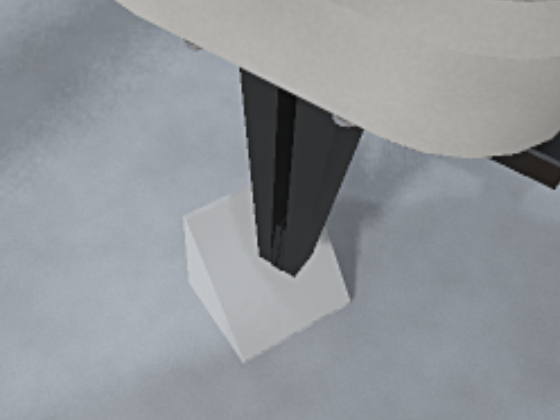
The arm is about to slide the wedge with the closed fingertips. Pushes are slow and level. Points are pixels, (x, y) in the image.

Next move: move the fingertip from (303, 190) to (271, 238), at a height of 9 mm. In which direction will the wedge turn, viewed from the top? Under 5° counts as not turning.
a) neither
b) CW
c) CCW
a
